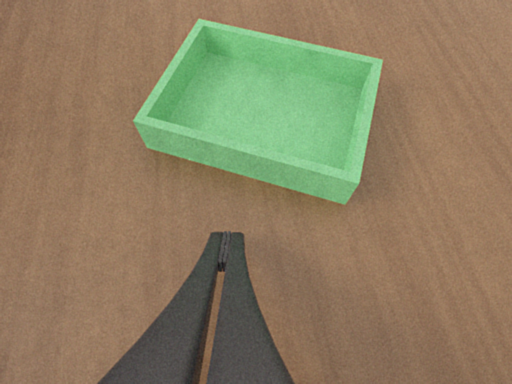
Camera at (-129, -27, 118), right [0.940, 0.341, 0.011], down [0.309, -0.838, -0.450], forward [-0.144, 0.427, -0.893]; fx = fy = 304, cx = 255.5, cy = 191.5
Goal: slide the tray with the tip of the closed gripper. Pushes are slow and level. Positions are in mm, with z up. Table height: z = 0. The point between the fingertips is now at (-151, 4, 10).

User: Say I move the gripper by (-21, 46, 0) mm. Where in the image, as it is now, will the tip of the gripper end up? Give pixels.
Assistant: (223, 127)

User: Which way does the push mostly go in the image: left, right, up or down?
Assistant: up

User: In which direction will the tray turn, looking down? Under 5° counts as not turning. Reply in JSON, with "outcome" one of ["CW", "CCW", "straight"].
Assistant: {"outcome": "CW"}
